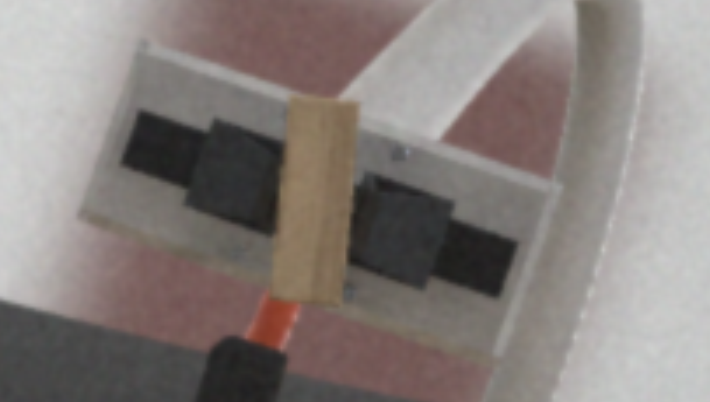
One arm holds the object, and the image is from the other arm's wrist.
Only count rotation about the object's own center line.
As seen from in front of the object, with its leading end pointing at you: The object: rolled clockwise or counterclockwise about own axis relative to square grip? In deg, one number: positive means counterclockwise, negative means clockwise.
+14
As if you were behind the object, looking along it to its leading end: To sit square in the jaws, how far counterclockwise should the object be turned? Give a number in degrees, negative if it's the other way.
+14
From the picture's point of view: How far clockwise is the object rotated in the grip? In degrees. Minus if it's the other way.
-14
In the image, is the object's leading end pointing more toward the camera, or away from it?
toward
